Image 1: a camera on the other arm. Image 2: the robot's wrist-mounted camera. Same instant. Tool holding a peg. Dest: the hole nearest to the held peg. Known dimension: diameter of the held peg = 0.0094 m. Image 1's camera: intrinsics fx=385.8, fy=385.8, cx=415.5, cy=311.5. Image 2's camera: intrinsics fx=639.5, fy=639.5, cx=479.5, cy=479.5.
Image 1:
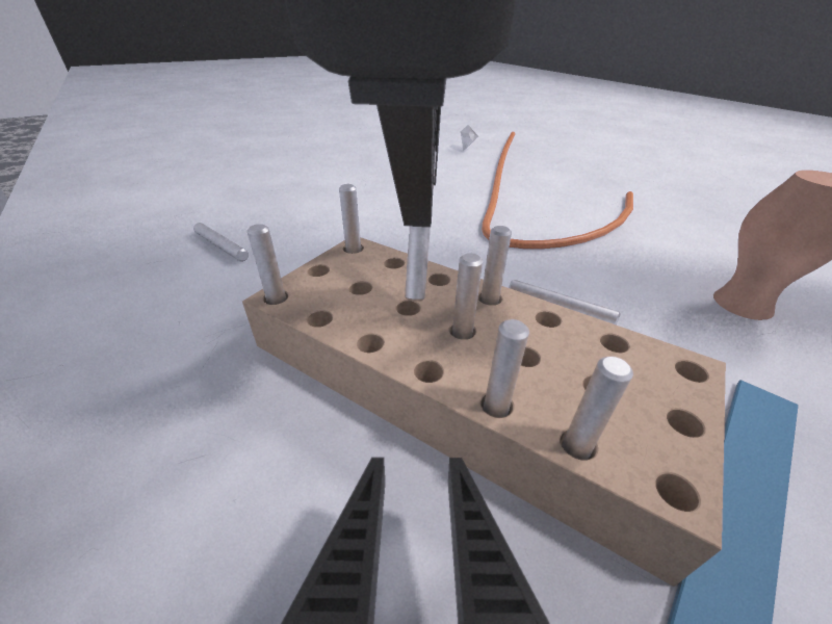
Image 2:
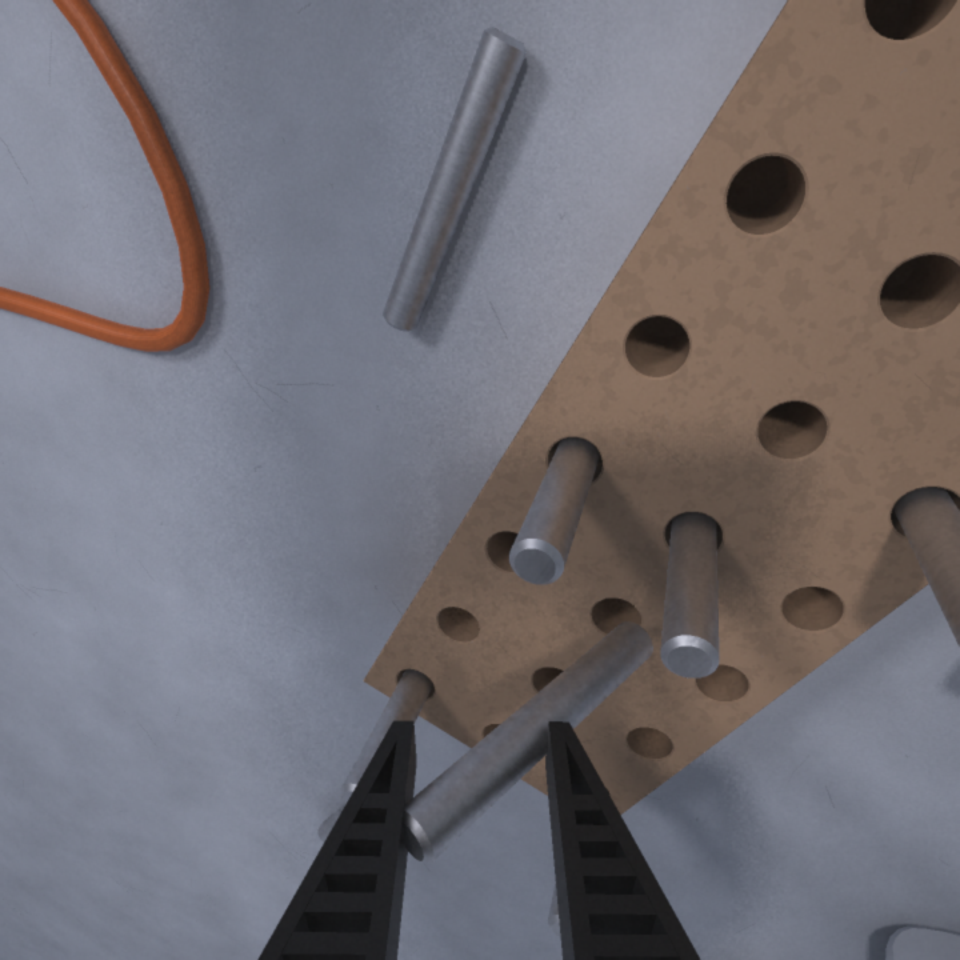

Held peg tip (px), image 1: (414,299)
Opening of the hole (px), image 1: (408,307)
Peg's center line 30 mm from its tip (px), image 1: (419,234)
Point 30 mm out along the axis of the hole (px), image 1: (408,254)
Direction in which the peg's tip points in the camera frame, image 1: [-0.07, 0.98, 0.19]
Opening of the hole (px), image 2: (615,618)
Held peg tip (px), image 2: (637,637)
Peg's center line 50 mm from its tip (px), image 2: (481,776)
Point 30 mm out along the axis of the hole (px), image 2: (598,714)
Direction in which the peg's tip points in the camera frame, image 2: [0.70, -0.34, 0.62]
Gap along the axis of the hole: 9.2 mm
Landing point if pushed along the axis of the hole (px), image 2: (641,611)
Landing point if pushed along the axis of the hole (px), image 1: (414,315)
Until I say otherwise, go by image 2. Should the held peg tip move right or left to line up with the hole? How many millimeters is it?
Left, 5.5 mm
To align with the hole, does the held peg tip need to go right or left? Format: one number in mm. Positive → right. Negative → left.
-5.5
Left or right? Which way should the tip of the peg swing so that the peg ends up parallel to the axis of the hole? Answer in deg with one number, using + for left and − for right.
28
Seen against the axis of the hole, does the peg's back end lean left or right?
Left
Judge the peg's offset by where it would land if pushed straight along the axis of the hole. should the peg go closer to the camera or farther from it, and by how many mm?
farther from the camera, 3.7 mm
